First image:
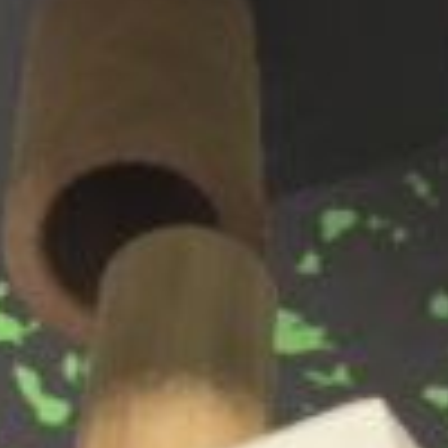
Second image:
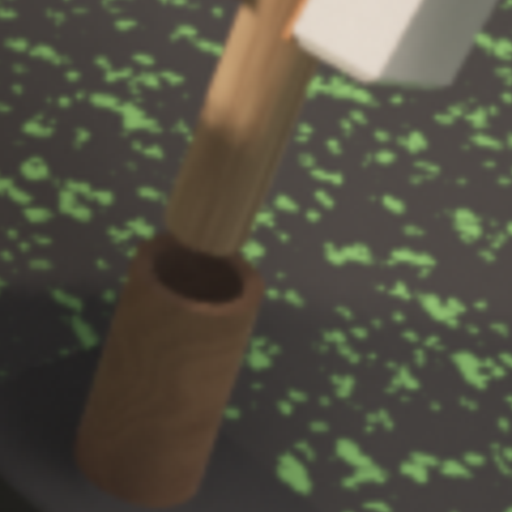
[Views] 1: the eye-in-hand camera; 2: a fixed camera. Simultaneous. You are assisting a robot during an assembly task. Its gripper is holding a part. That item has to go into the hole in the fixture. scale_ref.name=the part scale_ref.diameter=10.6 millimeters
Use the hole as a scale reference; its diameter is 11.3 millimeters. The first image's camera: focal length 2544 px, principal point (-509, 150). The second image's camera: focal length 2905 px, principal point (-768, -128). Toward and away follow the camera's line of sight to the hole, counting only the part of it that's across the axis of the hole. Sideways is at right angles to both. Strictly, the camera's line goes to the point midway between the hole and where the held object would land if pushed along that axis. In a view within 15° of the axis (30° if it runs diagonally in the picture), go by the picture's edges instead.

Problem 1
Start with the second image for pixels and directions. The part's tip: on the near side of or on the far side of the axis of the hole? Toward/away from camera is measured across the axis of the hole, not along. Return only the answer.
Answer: far side

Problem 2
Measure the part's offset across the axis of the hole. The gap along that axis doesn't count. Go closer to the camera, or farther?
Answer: Closer.

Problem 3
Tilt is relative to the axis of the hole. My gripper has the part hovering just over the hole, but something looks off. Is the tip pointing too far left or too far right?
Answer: Too far left.

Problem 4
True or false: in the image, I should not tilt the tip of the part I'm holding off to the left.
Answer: True

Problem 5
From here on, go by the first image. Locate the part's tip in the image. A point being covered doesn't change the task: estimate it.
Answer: (188, 295)

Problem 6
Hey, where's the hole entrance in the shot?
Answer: (132, 243)

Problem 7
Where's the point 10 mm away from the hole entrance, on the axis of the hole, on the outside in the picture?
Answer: (128, 321)

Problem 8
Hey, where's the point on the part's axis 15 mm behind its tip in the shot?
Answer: (175, 428)

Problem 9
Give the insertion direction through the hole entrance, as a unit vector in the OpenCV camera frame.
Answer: [0.24, -0.44, 0.87]

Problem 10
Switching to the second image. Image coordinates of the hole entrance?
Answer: (198, 273)

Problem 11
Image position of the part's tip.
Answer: (204, 230)

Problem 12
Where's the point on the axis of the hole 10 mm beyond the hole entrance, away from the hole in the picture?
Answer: (218, 210)

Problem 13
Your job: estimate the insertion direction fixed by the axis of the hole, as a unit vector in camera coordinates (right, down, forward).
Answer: [-0.08, 0.85, 0.52]

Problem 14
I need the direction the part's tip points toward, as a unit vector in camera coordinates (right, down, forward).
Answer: [-0.11, 0.83, 0.55]

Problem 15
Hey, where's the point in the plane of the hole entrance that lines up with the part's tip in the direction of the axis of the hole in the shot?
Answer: (196, 254)

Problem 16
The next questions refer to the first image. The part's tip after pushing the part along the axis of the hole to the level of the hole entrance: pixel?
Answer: (188, 265)
